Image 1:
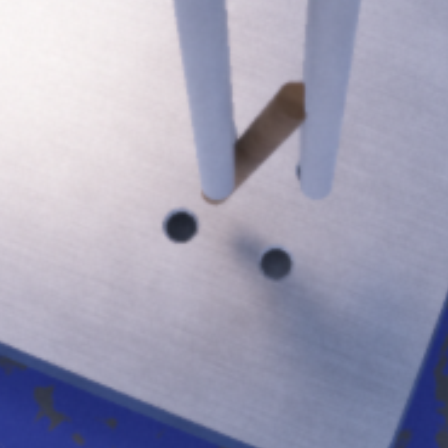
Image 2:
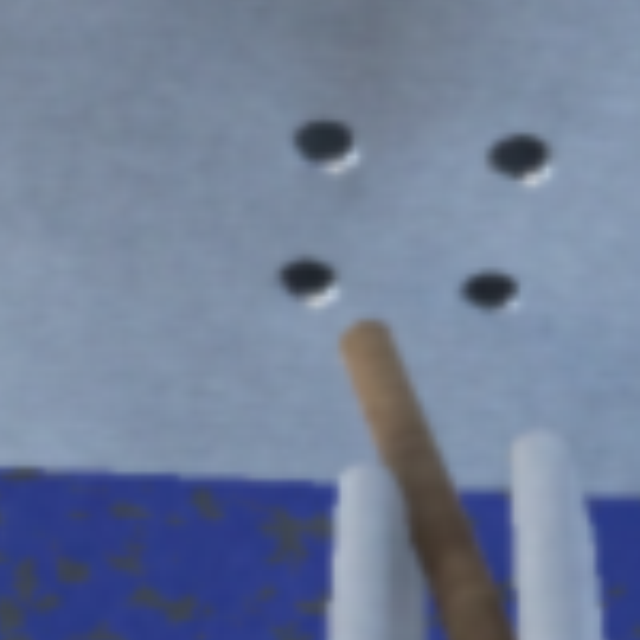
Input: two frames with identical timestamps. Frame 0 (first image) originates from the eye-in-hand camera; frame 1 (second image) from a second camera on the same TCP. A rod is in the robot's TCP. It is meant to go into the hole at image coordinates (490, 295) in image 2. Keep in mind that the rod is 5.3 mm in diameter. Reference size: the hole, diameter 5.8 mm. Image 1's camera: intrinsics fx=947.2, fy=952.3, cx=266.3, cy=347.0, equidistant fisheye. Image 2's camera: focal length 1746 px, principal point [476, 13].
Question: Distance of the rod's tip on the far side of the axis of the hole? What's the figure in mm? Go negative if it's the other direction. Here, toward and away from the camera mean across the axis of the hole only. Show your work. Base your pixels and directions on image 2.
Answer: Tip at [364, 340], hole at [490, 295]
Gap along the axis ≈ 12.2 mm
Pushed straight in, it lands at [364, 248]
Its miss has a component of 52.8 px closer to the camera
Scale that way ≈ 6.7 px/mm
Offset = 52.8 / 6.7 = 7.9 mm
Final answer: -7.9
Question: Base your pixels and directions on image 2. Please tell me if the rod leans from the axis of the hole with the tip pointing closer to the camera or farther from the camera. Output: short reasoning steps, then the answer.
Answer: If it were straight, the rod would be seen about 49° from end-on
It's seen about 47° from end-on
Its tail end leans 49 - 47 = 2° closer to the camera, so its tip points farther from the camera
Final answer: farther
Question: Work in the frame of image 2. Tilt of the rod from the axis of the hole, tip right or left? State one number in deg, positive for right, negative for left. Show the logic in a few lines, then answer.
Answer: Tip at [364, 340]
30 mm back along its center line: [462, 588]
If it were straight, that would be at [365, 616]
The difference has a component of 97.7 px right
At about 12.05 px/mm, that's 97.7 / 12.05 = 8.1 mm
Its tail end leans asin(8.1 / 30) = 16° that way, so its tip points left
Final answer: -16
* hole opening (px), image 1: [276, 262]
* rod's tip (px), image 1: [215, 190]
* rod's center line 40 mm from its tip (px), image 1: [281, 117]
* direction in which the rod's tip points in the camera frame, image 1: [-0.28, 0.09, 0.96]
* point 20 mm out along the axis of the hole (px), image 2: [502, 450]
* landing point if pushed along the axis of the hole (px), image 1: [218, 208]
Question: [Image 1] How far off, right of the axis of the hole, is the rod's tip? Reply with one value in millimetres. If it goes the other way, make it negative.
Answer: -10.8
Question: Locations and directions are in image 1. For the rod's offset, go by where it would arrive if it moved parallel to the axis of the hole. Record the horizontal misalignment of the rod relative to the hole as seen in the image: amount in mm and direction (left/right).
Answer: 10.8 mm left
